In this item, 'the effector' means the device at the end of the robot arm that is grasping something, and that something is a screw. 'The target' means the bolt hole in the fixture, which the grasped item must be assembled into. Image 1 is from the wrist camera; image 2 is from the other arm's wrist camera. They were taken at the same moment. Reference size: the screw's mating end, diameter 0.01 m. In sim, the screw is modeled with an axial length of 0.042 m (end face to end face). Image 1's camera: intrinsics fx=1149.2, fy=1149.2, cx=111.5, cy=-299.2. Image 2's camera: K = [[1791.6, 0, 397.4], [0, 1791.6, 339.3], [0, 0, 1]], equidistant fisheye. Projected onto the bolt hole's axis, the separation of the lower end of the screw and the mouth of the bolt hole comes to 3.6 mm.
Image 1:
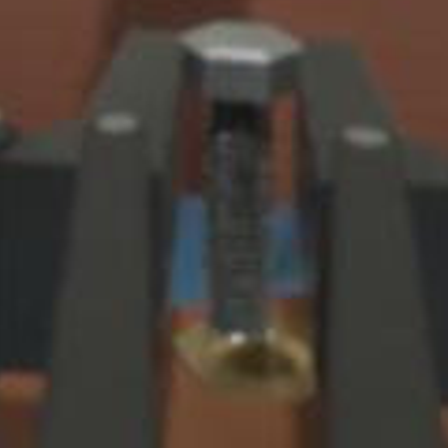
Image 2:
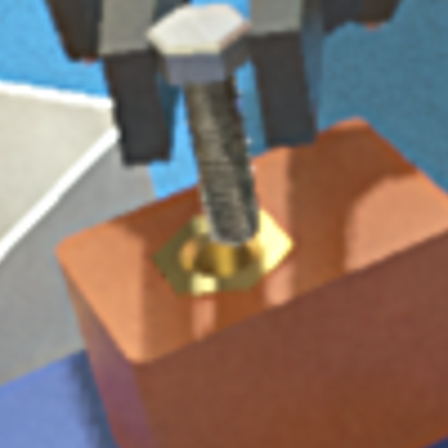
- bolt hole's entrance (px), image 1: [259, 352]
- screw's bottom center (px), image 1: [236, 325]
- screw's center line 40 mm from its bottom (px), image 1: [240, 46]
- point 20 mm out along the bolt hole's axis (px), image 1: [265, 210]
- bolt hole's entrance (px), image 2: [220, 251]
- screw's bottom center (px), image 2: [236, 231]
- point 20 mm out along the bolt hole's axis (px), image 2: [199, 160]
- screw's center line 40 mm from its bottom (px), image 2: [199, 32]
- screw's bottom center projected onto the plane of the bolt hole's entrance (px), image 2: [239, 247]
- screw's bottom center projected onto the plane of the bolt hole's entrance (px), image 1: [235, 351]
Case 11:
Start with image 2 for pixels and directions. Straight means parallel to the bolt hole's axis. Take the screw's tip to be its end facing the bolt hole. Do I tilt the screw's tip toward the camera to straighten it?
No.
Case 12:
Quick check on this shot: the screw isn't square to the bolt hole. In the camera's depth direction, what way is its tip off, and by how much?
Toward the camera, 2.5°
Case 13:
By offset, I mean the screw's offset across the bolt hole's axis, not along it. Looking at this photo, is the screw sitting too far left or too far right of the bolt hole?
It's sitting too far right.
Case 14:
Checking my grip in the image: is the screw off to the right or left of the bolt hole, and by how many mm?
Right, 3.5 mm
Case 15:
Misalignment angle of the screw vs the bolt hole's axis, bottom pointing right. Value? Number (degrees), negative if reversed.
-2.0
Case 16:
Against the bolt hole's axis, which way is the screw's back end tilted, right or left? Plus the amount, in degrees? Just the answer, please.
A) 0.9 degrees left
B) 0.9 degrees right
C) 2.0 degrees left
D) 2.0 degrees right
D
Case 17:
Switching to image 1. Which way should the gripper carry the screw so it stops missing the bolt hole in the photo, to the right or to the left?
It should carry it to the right.
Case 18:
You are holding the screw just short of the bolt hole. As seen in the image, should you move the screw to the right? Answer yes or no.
Yes
